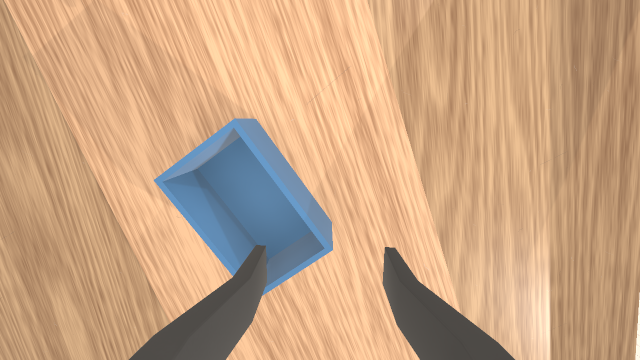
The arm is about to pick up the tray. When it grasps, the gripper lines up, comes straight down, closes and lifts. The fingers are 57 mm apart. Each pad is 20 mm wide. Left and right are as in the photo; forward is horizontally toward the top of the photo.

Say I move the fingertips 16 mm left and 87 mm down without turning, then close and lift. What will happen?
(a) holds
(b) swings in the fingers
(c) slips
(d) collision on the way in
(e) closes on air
a

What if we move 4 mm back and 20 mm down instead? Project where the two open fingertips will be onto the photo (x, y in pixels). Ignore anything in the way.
(273, 254) and (375, 255)

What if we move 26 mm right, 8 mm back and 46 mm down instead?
(321, 242) and (409, 243)

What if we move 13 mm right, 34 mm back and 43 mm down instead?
(300, 280) and (388, 281)
